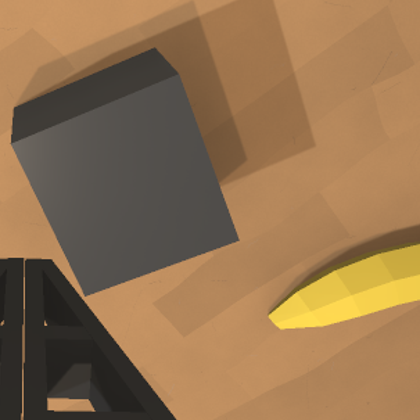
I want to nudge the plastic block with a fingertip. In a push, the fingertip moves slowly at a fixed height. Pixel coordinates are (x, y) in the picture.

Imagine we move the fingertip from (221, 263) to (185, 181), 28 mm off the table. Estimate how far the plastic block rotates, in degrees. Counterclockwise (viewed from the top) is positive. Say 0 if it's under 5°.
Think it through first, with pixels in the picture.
In the picture, it goes mostly up.
The center of mass is at (120, 170). Projected to the push's height, it's at (122, 177).
The push's line passes right of the center of mass.
Pushing up, right of the center of mass, turns it counterclockwise.
Answer: 20
